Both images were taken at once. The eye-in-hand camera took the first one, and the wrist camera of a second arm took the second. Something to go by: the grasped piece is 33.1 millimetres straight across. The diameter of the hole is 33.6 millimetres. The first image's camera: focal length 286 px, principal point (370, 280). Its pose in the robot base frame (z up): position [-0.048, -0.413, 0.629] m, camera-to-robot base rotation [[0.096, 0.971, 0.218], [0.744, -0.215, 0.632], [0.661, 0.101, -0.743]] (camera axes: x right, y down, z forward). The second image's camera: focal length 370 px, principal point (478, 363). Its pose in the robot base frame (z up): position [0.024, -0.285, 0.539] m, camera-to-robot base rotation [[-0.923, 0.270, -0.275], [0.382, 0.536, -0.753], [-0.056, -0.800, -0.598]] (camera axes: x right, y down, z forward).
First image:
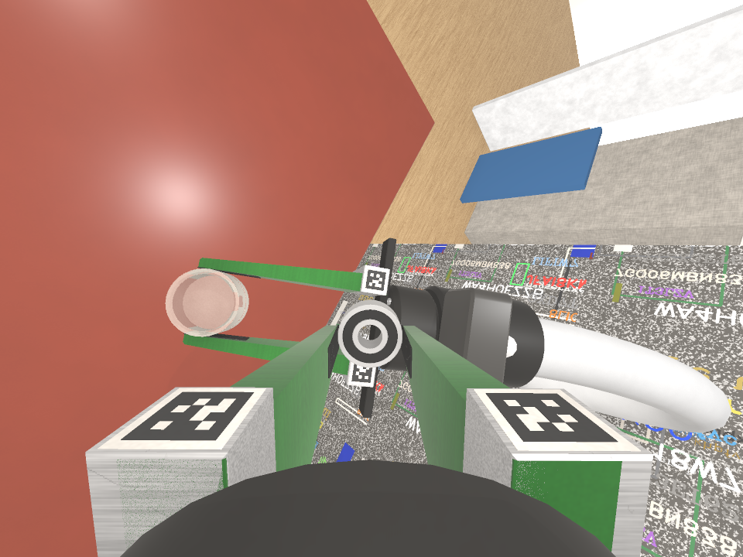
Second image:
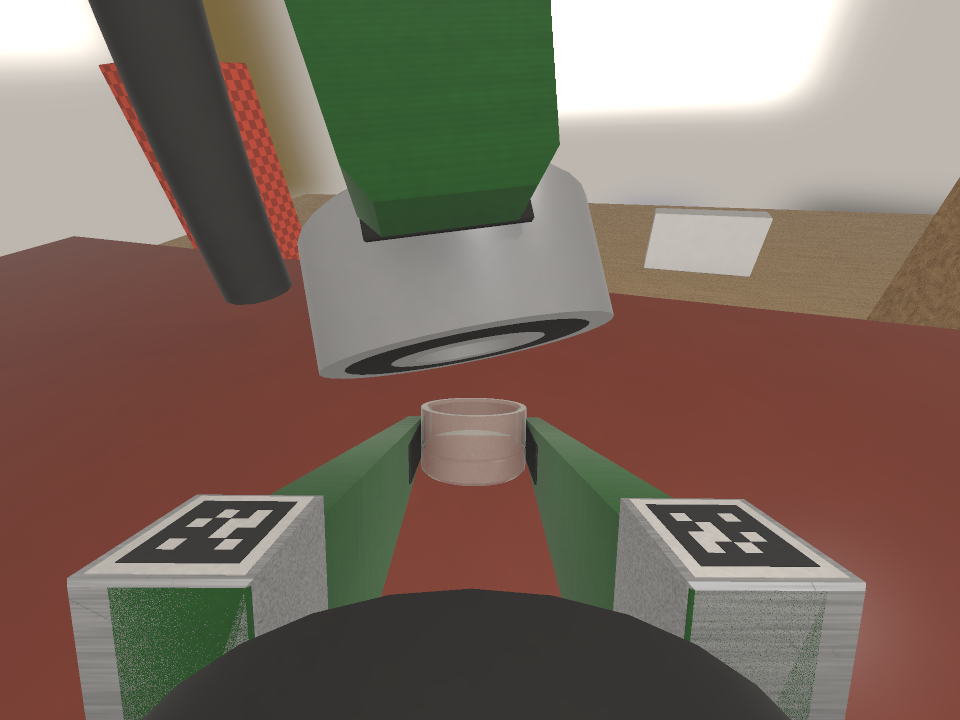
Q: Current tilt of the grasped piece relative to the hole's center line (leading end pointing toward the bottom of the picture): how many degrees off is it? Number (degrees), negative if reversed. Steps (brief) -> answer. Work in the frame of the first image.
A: Leading end at (370, 329)
10 mm back along its center line: (370, 334)
If it were straight, that would be at (373, 331)
The difference has a component of 3.6 px toward the bottom of the picture
At about 1.95 px/mm, that's 3.6 / 1.95 = 1.8 mm
Its tail end leans asin(1.8 / 10) = 10° that way, so its leading end points toward the top of the picture
Final answer: -10

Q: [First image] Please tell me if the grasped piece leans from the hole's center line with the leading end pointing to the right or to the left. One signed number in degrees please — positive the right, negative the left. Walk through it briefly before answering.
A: Leading end at (370, 329)
10 mm back along its center line: (370, 334)
If it were straight, that would be at (373, 331)
The difference has a component of 3.1 px to the left
At about 1.9 px/mm, that's 3.1 / 1.9 = 1.6 mm
Its tail end leans asin(1.6 / 10) = 9° that way, so its leading end points to the right
Final answer: 9

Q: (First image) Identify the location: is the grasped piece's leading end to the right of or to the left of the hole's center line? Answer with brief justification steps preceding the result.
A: Leading end at (370, 329), hole at (203, 302)
Gap along the axis ≈ 23.5 mm
Pushed straight in, it lands at (364, 325)
Its miss has a component of 161.3 px to the right
Scale that way ≈ 1.7 px/mm
Offset = 161.3 / 1.7 = 94.9 mm
Final answer: right

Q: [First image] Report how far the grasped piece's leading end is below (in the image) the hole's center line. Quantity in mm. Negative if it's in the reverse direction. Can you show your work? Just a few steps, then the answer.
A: Leading end at (370, 329), hole at (203, 302)
Gap along the axis ≈ 23.5 mm
Pushed straight in, it lands at (364, 325)
Its miss has a component of 24.5 px toward the bottom of the picture
Scale that way ≈ 1.65 px/mm
Offset = 24.5 / 1.65 = 14.8 mm
Final answer: 14.8
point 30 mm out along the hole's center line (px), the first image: (177, 302)
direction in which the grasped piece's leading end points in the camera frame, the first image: [0.00, -0.12, 0.99]
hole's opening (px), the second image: (473, 405)
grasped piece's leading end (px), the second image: (468, 351)
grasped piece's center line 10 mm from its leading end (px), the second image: (452, 270)
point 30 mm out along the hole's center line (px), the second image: (474, 326)
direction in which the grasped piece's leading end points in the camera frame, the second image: [0.20, 0.98, -0.07]
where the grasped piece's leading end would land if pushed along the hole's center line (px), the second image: (466, 543)
